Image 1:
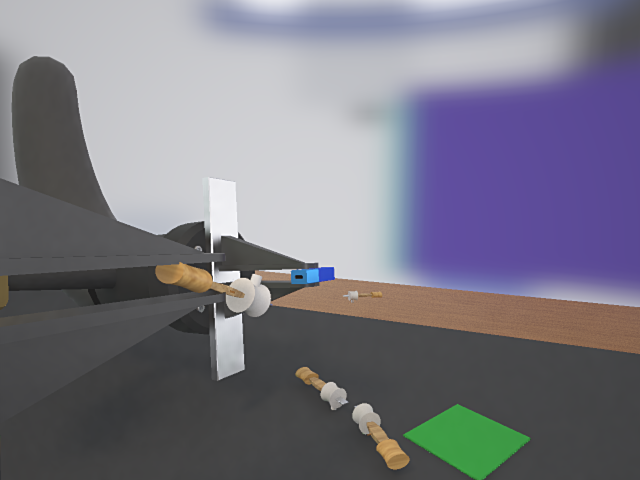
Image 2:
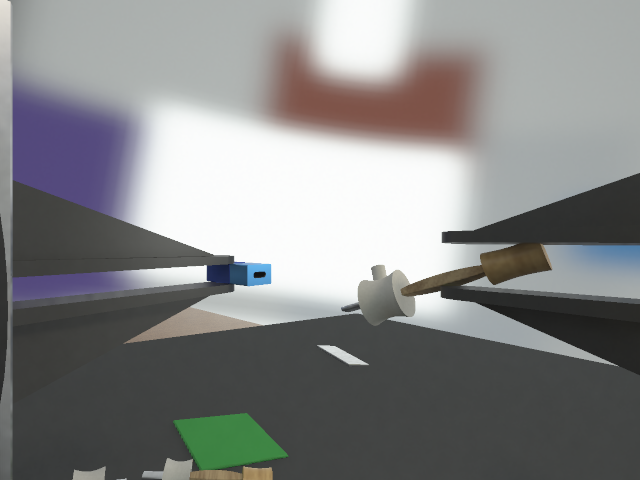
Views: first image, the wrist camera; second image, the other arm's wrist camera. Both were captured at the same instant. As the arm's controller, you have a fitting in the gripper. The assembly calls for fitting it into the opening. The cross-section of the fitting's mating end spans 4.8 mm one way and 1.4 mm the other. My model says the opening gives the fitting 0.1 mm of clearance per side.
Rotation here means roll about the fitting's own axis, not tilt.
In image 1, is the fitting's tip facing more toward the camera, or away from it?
Away

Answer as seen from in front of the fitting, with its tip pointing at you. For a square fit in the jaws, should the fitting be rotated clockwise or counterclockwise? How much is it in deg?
11° clockwise
